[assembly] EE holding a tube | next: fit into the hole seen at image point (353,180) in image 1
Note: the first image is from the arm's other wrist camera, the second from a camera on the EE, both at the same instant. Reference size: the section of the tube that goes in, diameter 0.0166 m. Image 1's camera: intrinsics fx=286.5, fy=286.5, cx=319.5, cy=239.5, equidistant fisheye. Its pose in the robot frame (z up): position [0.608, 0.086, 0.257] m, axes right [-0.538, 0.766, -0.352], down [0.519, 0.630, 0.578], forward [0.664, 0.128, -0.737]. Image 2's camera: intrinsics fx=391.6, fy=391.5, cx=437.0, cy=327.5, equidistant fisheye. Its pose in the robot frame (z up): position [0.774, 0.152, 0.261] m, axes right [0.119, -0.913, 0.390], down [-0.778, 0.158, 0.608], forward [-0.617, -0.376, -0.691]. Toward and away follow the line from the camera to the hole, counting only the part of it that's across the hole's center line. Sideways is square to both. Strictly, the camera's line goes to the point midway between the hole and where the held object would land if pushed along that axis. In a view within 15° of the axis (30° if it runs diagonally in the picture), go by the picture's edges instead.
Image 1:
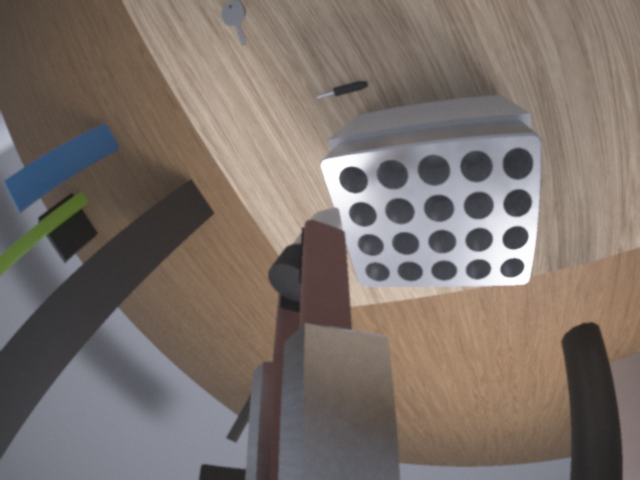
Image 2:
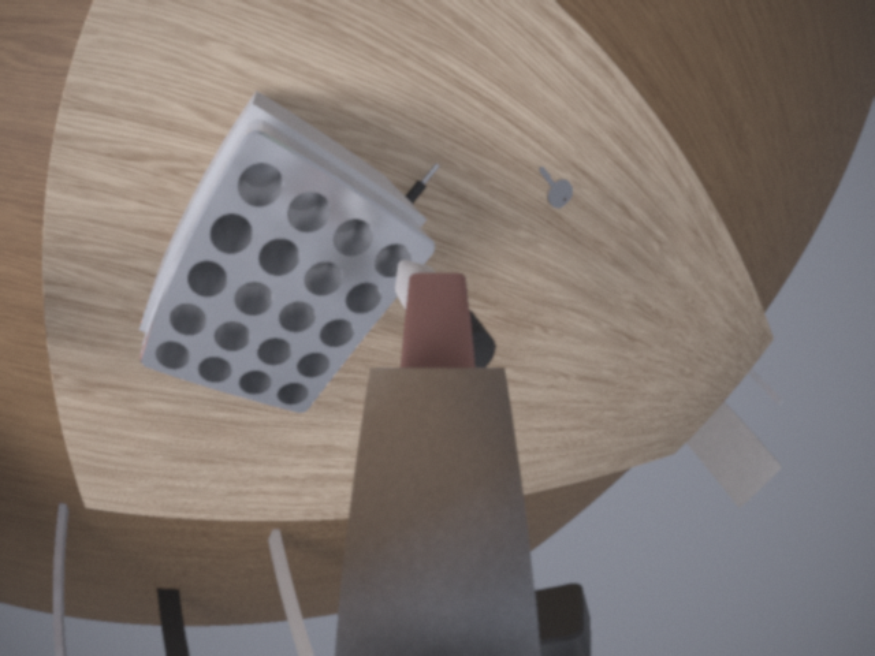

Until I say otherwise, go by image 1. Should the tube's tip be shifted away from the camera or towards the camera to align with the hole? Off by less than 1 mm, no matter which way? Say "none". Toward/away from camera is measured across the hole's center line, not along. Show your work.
Image 1: leading end at [336, 210], hole at [353, 180]
Image 2: leading end at [403, 264], hole at [393, 261]
Let g be the gap along the axis, d the offset away from image 1's camera, and s the offset to the right in image 1
s ≈ 0.9 mm
In image 1 it looks 18.4 mm out along the axis: 0.48 g + 0.88 d = 18.4
In image 2 it looks 3.4 mm out along the axis: 0.57 g - 0.77 d - 0.3 s = 3.4
Solving: g = 20.0 mm, d = 10.0 mm
Final answer: Towards

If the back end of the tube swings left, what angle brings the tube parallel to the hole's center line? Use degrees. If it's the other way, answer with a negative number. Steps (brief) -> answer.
Leading end at [336, 210]
50 mm back along its center line: [297, 272]
If it were straight, that would be at [297, 272]
The difference has a component of 0.0 px left
At about 2.47 px/mm, that's 0.0 / 2.47 = 0.0 mm
Its back end leans asin(0.0 / 50) = 0° that way
Final answer: 0
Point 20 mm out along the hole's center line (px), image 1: [342, 195]
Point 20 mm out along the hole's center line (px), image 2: [407, 283]
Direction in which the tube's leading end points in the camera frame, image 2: [-0.39, -0.61, 0.69]
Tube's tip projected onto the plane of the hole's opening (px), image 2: [388, 242]
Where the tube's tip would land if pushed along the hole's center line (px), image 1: [346, 193]
